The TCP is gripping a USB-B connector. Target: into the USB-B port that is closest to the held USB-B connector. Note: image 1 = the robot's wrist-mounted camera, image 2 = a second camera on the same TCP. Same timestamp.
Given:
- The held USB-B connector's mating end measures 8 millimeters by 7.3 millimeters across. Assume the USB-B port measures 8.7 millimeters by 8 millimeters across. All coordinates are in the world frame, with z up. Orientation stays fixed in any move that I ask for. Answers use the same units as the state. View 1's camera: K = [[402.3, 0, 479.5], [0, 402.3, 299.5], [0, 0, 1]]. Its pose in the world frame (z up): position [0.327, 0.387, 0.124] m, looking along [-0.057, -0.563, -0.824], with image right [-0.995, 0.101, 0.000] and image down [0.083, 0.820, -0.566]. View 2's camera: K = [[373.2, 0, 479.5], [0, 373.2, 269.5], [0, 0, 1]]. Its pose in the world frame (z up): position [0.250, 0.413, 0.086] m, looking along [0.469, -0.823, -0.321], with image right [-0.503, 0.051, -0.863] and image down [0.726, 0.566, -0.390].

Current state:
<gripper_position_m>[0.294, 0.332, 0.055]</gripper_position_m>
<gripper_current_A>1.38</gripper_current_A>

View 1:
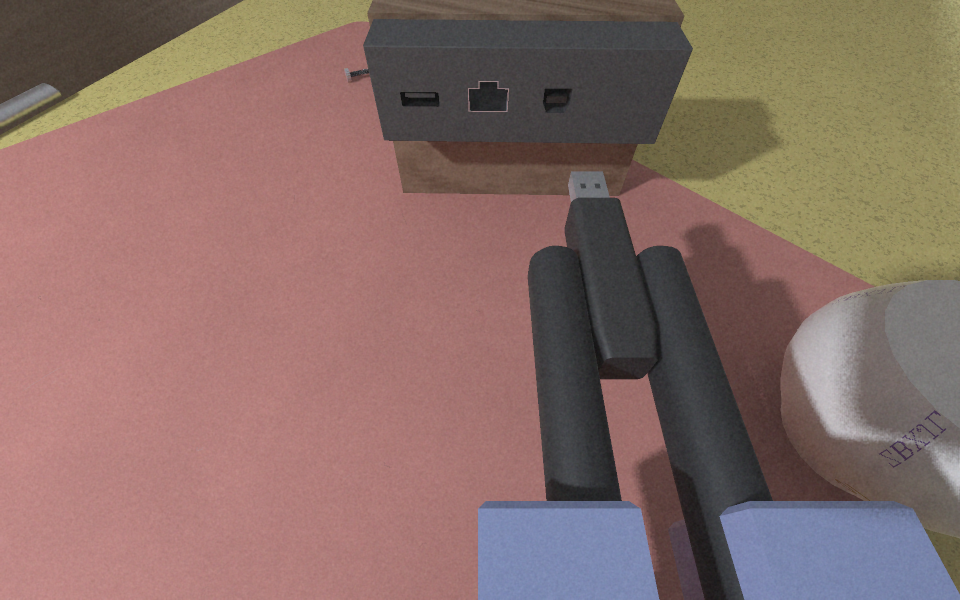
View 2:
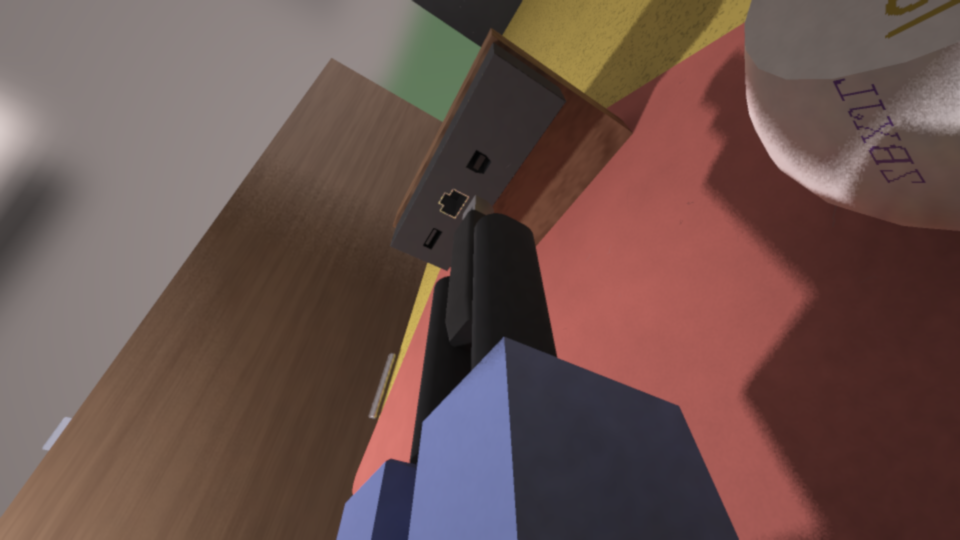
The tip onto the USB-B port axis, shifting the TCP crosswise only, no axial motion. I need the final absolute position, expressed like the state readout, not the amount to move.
[0.297, 0.332, 0.054]
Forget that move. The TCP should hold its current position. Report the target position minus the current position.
[0.000, 0.000, 0.000]
